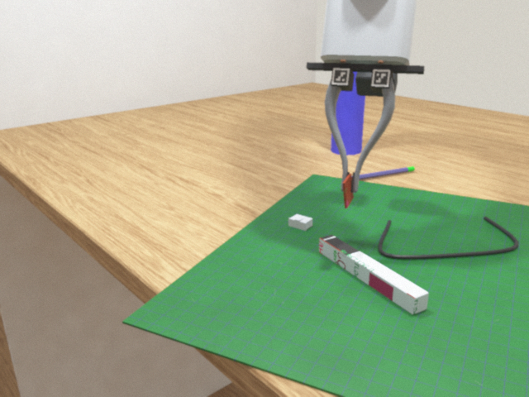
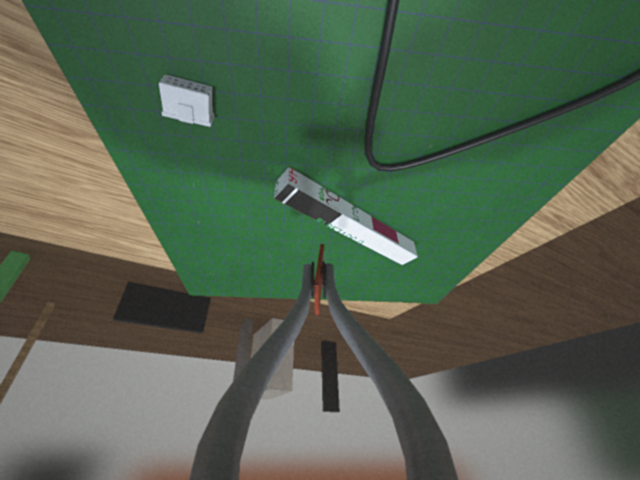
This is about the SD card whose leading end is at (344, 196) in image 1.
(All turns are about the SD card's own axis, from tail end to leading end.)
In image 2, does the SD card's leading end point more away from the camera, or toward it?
away
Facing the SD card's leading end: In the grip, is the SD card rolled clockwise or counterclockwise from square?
counterclockwise
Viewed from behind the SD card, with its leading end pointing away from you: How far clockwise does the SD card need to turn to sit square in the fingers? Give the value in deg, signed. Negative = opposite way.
-8.1
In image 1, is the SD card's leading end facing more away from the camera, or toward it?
toward
